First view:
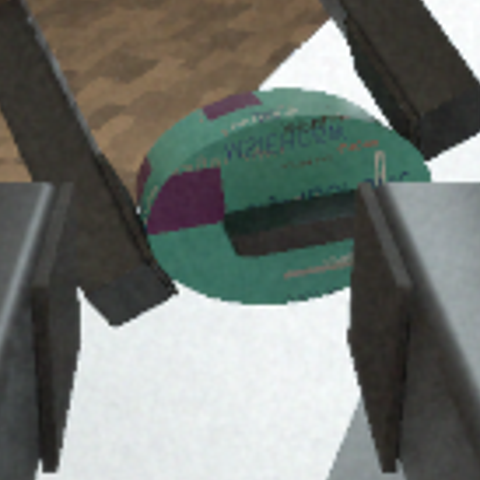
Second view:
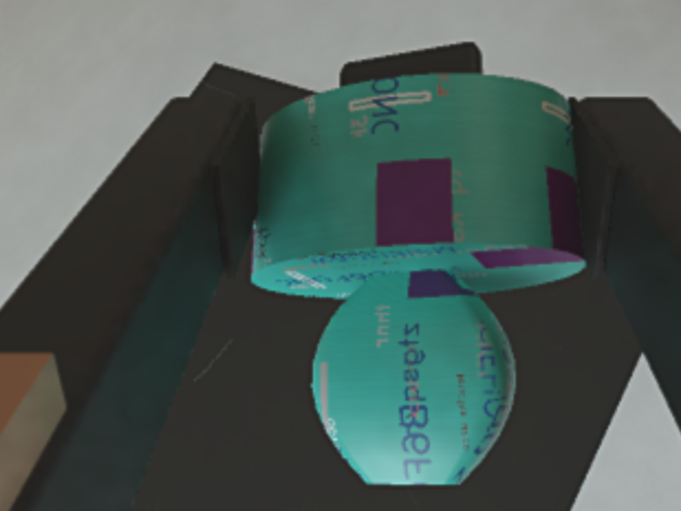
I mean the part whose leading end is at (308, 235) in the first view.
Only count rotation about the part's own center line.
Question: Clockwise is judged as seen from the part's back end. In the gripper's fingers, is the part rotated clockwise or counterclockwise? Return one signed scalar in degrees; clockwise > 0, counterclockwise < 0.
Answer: -19

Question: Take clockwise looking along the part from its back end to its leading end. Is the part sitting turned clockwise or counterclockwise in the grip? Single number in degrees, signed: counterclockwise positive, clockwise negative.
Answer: 19

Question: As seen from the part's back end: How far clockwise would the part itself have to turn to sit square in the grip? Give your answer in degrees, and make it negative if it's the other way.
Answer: 19
